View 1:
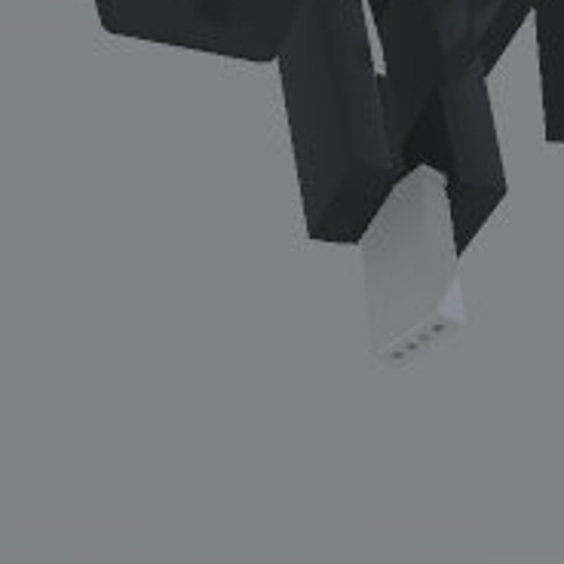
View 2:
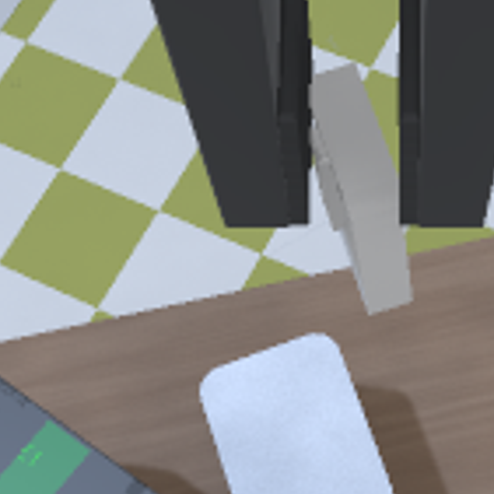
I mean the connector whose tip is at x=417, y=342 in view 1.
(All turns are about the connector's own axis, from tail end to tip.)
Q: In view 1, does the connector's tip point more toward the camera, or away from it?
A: Toward
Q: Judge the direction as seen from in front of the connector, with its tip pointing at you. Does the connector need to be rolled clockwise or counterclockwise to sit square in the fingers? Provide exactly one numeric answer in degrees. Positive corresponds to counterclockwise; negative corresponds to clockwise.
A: 18
